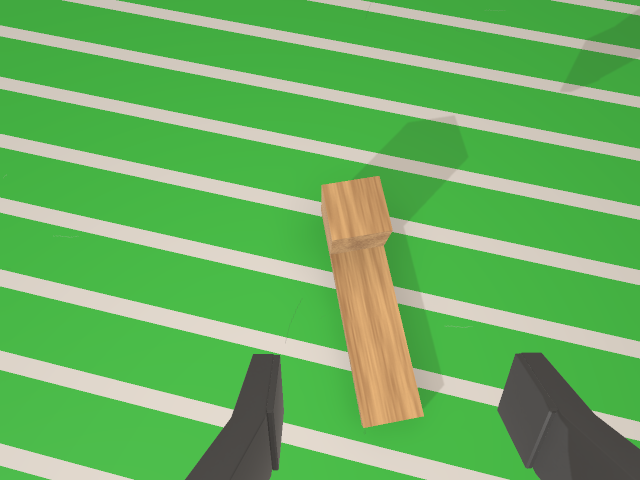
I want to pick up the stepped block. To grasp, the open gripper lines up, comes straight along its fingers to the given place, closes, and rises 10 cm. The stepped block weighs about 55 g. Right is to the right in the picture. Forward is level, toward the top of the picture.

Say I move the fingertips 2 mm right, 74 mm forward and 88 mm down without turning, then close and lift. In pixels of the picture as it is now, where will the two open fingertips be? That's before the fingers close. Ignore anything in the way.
(304, 235) and (416, 235)

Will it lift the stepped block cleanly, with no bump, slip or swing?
No.
